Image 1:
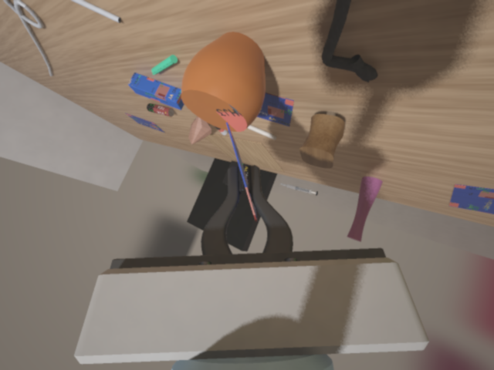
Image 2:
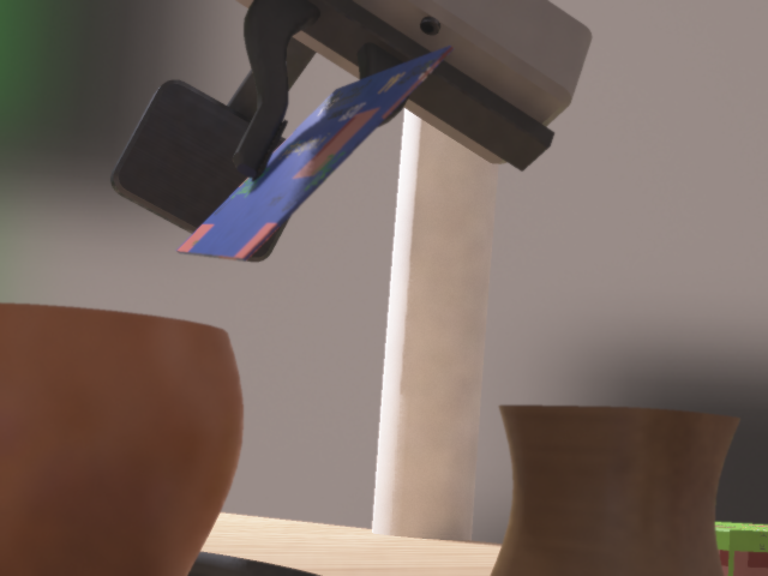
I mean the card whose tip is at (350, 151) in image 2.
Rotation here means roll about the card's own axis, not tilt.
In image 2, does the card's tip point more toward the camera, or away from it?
Toward
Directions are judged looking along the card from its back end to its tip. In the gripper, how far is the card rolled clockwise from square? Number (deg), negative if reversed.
-14.2
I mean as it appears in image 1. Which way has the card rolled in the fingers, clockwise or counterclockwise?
Counterclockwise
